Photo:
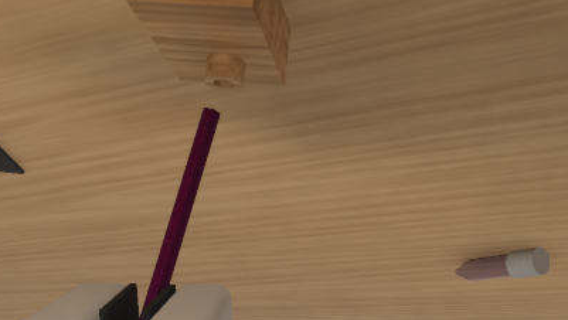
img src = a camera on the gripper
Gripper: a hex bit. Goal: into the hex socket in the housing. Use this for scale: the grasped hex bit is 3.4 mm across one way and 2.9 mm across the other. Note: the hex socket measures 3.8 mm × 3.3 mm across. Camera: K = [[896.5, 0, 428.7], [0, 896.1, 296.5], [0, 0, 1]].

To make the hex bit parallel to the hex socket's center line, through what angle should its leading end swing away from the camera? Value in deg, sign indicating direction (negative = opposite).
-2
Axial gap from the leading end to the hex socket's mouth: 4.4 mm
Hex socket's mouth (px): (223,84)
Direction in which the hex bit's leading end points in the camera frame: [0.21, -0.95, 0.25]
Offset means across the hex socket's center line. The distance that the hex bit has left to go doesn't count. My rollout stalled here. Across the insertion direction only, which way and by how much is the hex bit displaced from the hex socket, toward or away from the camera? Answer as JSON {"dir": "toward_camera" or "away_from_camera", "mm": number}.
{"dir": "away_from_camera", "mm": 2.2}
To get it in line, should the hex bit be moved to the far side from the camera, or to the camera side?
To the camera side, 2.2 mm.
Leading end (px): (211,111)
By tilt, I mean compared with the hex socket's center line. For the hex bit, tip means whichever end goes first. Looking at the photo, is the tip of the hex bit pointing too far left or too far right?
It's pointing too far right.
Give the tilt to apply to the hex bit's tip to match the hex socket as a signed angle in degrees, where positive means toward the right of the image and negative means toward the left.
-9°
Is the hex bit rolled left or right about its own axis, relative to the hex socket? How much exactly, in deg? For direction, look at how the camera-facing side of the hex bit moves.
Can't tell exactly from this view: somewhere between 32° left and 1° right. I'd look again from closer, or from another side.
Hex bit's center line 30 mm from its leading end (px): (162,274)
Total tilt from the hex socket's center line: 10°
